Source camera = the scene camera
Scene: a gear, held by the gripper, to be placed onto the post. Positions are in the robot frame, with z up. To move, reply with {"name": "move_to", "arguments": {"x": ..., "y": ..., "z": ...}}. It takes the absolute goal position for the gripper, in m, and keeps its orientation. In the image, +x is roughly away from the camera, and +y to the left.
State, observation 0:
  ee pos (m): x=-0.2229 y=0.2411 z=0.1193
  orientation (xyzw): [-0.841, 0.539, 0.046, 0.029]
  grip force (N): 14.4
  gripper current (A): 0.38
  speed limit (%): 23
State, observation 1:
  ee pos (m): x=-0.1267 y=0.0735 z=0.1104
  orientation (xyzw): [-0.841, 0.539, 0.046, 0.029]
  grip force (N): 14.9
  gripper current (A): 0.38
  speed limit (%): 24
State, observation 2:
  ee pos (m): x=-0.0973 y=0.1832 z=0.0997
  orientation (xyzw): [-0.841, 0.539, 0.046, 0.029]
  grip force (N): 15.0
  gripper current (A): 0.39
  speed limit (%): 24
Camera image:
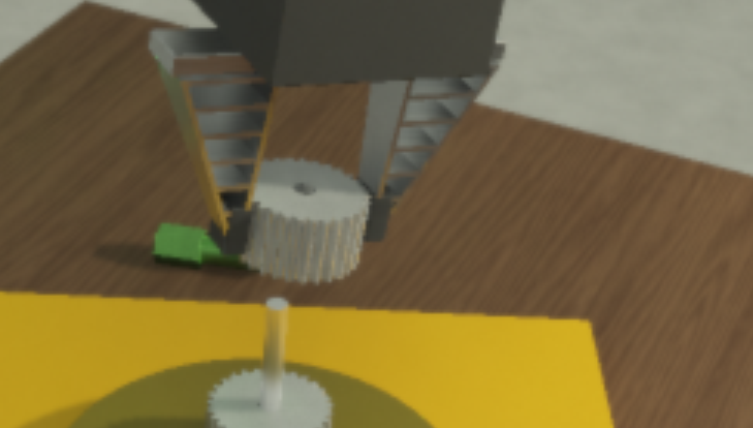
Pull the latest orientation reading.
[-0.841, 0.539, 0.046, 0.029]
